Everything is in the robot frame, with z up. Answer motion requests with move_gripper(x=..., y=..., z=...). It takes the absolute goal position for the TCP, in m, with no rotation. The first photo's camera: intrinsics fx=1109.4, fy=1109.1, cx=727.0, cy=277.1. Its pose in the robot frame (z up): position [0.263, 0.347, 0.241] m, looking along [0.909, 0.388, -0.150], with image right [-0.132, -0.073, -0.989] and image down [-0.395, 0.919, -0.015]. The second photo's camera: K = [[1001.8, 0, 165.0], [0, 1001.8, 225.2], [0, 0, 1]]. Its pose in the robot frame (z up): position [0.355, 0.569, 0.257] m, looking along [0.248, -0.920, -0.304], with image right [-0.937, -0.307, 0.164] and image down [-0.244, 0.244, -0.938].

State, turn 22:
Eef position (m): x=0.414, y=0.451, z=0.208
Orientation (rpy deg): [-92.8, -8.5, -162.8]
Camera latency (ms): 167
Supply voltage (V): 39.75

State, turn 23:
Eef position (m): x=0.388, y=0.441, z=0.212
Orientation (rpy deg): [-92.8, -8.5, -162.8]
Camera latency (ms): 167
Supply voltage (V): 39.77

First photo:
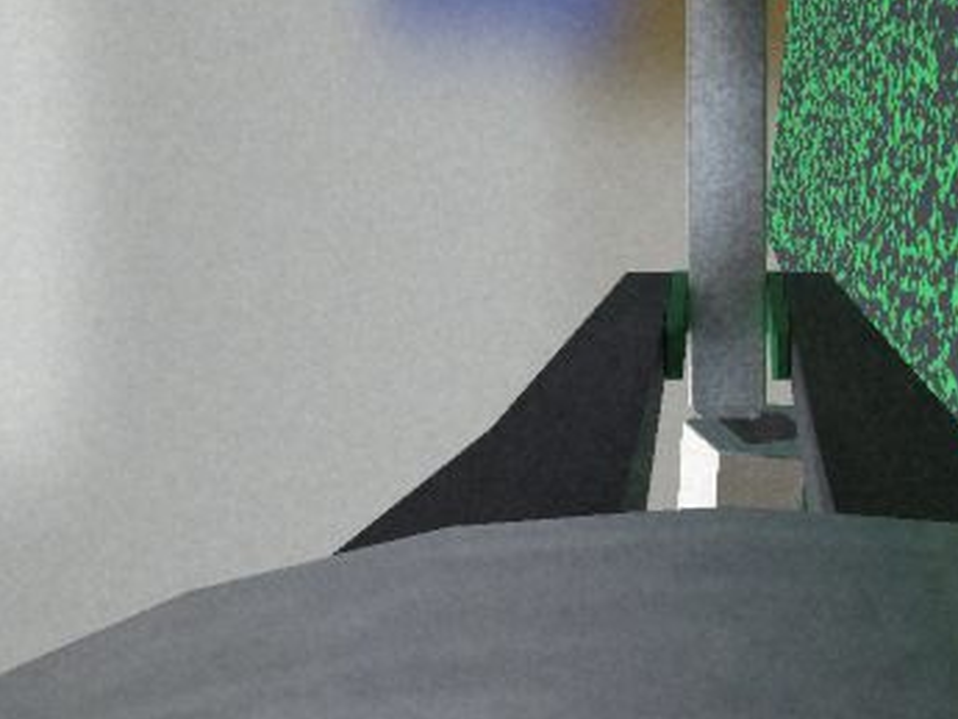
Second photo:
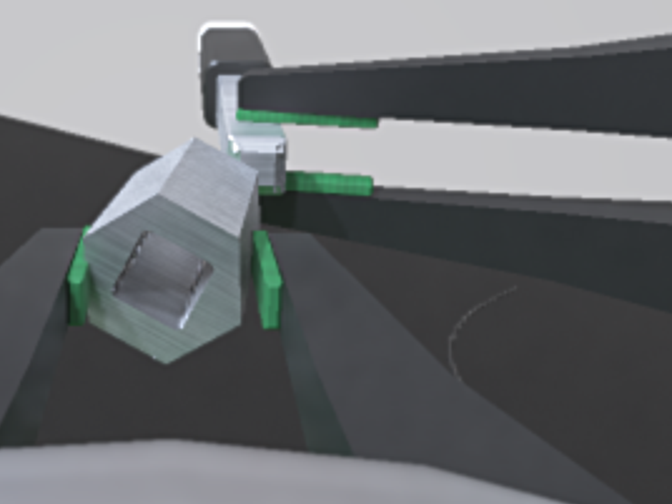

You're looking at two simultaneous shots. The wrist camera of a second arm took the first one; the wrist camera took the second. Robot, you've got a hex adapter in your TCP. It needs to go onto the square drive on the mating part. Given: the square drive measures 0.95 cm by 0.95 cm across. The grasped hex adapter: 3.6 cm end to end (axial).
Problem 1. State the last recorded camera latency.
167 ms
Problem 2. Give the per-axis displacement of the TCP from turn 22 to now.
x=-0.026, y=-0.010, z=0.004
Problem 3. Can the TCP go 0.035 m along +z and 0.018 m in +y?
move_gripper(x=0.388, y=0.459, z=0.247)
